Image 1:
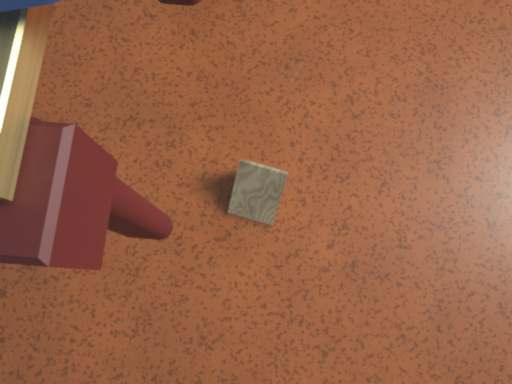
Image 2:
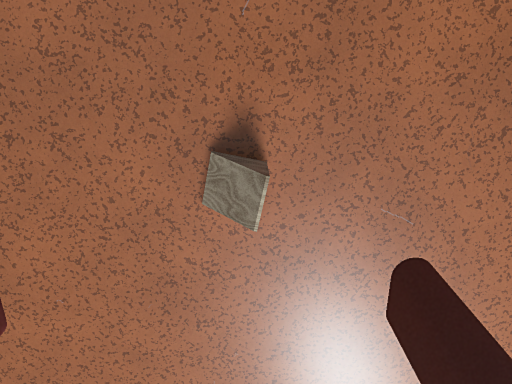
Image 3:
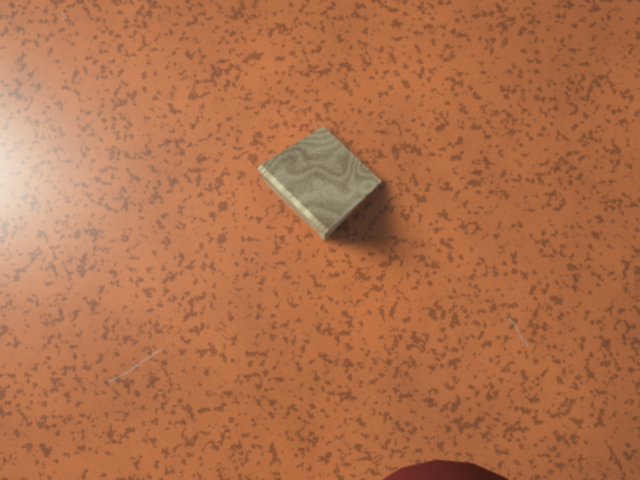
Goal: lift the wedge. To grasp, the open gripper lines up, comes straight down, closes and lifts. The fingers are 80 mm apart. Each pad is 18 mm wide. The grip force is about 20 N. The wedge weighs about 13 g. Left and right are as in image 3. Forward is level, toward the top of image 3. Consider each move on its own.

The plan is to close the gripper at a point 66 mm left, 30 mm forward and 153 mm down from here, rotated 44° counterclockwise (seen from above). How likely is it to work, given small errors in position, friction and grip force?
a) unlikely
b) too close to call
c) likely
a

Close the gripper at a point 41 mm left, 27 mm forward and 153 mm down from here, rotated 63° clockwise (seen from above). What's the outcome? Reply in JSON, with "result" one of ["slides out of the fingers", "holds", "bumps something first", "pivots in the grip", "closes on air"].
{"result": "slides out of the fingers"}

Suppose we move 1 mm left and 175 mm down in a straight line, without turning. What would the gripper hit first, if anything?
The table
